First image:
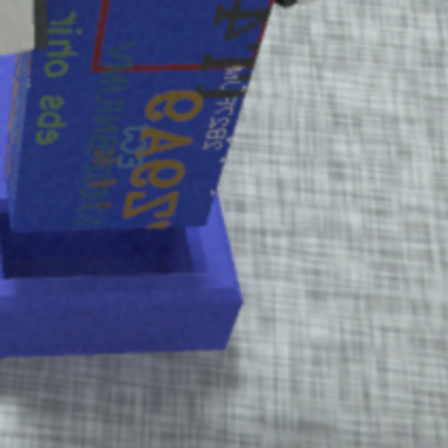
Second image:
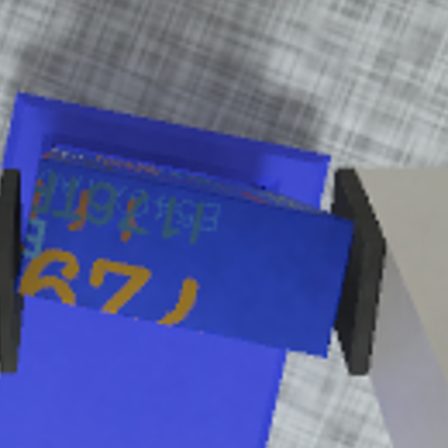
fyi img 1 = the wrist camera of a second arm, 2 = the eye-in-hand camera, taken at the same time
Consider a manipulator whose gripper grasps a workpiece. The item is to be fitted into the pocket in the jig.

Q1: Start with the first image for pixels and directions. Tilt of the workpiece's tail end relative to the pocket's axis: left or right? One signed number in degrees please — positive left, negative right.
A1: 0
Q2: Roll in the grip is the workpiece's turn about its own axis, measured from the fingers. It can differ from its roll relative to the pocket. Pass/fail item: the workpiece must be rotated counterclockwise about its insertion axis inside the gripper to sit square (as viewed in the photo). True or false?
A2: True
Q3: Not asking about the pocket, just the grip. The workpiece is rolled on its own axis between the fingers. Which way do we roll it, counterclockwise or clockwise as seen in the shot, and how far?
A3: Counterclockwise, 12°
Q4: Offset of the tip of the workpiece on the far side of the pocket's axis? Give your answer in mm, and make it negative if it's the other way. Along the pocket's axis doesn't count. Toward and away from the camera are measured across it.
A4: -0.6
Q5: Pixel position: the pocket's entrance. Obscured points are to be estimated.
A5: [95, 235]
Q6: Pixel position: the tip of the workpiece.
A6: [103, 199]
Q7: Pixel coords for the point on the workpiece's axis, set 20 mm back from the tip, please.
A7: [119, 117]
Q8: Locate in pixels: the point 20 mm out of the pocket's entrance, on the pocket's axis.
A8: [110, 160]
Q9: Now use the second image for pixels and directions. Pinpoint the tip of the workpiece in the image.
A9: [154, 215]
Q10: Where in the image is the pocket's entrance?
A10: [150, 214]
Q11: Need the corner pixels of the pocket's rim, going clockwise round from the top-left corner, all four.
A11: [53, 143], [268, 187], [246, 284], [33, 240]
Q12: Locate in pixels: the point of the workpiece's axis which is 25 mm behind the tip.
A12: [164, 230]
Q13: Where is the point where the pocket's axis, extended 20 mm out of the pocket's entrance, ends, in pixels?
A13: [157, 224]
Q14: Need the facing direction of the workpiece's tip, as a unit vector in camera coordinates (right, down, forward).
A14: [0.06, -0.06, 1.00]
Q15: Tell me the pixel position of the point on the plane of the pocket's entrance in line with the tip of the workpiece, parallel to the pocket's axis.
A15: [150, 210]
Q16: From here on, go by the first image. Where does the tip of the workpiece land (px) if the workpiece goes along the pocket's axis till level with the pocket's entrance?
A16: [95, 237]
